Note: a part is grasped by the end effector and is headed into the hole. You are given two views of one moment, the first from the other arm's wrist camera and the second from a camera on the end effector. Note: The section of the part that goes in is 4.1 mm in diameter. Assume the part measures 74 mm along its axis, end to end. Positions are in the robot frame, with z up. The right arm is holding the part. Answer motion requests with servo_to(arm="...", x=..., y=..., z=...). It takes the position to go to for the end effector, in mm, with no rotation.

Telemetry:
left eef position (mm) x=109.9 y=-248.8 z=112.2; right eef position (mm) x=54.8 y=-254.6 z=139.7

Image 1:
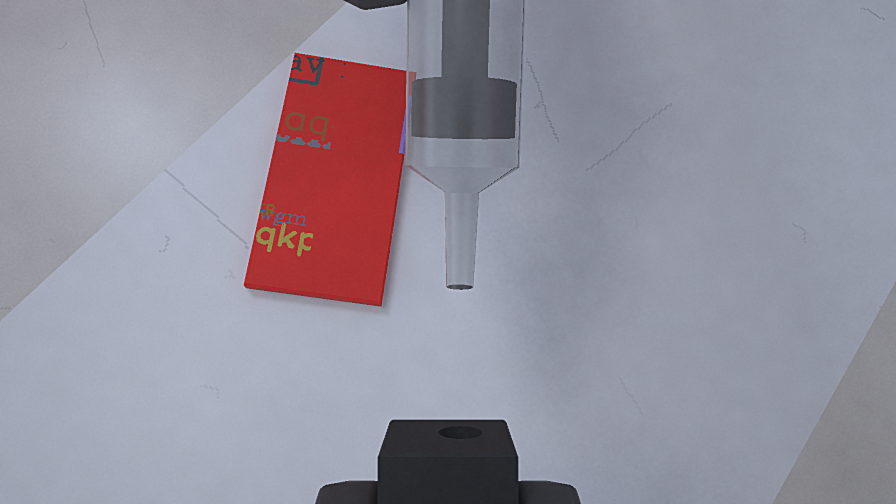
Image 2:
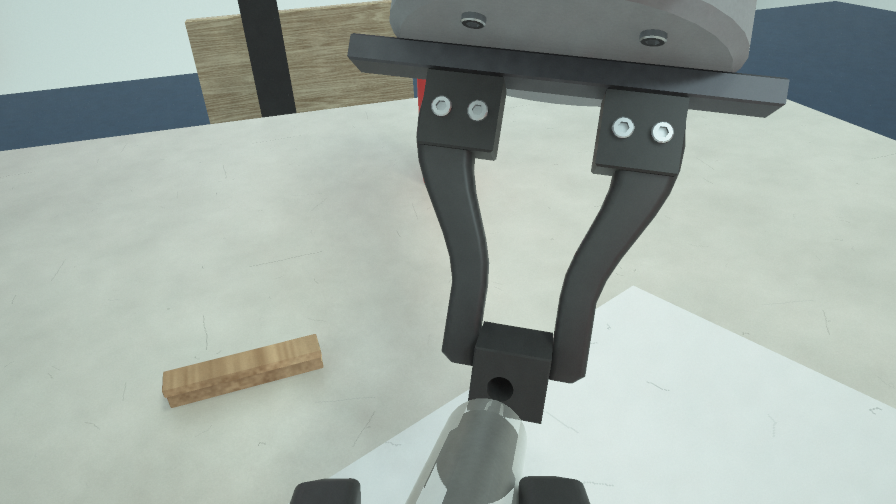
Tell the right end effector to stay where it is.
servo_to(arm="right", x=54.8, y=-254.6, z=139.7)
